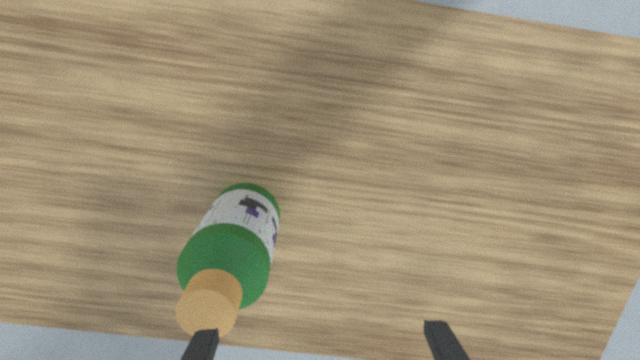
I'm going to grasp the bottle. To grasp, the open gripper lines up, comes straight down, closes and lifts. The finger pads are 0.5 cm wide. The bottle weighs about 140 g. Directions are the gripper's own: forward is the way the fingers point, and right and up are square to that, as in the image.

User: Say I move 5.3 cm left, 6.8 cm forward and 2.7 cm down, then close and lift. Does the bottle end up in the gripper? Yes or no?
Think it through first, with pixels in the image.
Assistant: Open fingertips: (152, 287) and (280, 282)
Their height above the table: 9.9 cm
Way in: clear.
The fingers overlap it by 1.8 cm from their tips.
Width at the pads: 2.7 cm
Once gripped, the pads press on it about 10° from head-on.
Weight: about 140 g
Center of mass: (234, 245), 0.4 cm horizontally from the middle of where it's gripped
The pads can hold that.
Answer: Yes
